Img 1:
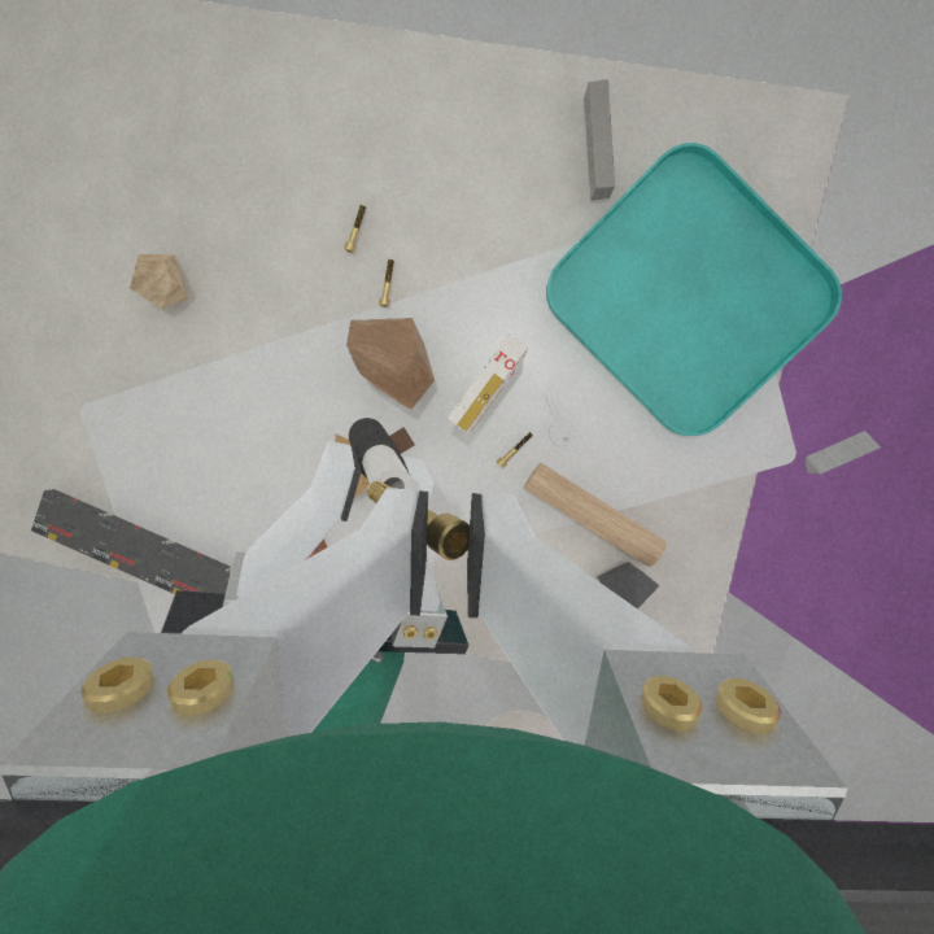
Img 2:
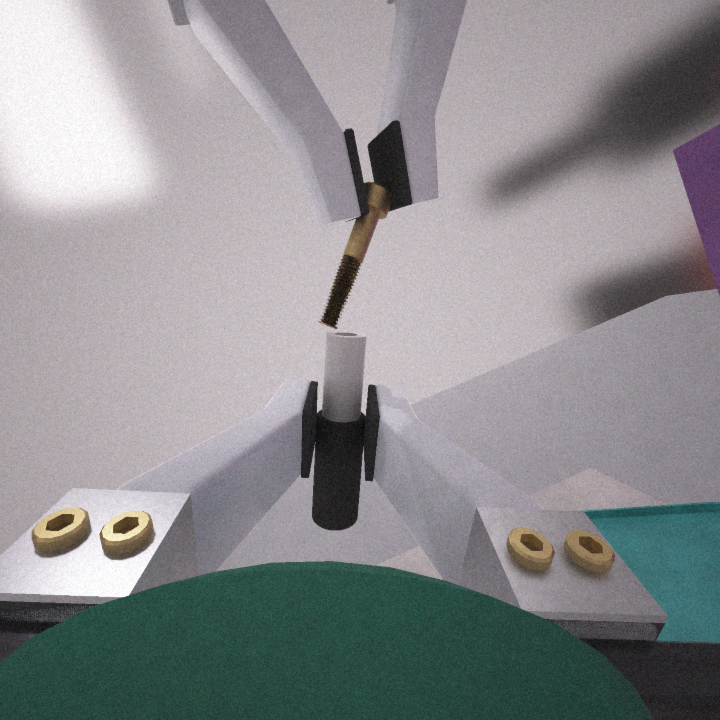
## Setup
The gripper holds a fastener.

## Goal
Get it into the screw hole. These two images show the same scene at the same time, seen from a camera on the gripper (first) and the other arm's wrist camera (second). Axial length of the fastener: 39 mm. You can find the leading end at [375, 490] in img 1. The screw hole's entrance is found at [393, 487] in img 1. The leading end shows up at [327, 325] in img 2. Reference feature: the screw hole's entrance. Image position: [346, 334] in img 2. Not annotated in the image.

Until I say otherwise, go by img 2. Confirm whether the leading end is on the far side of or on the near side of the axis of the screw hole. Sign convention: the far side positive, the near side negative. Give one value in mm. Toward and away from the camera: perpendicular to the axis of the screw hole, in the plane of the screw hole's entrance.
-0.9
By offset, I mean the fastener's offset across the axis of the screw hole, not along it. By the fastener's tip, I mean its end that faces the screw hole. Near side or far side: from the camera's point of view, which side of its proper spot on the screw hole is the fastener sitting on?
Near side
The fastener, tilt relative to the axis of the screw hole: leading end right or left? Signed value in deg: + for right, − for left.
-17
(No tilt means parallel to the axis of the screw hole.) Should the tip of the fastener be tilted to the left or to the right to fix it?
The tip should be tilted to the right.
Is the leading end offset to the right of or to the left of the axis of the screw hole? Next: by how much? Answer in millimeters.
5.4 mm left
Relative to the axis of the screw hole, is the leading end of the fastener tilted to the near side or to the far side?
near side
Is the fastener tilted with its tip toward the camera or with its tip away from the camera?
It's tilted 7° with its tip toward the camera.
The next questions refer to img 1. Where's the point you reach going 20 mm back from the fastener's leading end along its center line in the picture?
[412, 513]
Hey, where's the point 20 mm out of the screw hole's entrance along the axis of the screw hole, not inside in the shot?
[407, 515]
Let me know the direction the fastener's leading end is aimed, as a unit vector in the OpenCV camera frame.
[-0.60, -0.25, 0.76]
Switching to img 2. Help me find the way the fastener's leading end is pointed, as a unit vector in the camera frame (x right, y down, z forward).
[-0.36, 0.93, 0.08]
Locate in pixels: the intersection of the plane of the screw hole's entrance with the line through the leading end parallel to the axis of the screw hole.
[327, 333]
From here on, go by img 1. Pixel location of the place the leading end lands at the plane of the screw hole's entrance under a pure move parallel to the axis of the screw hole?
[374, 487]
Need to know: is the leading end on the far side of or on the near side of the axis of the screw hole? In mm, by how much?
2.4 mm to the near side
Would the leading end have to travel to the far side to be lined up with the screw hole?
yes
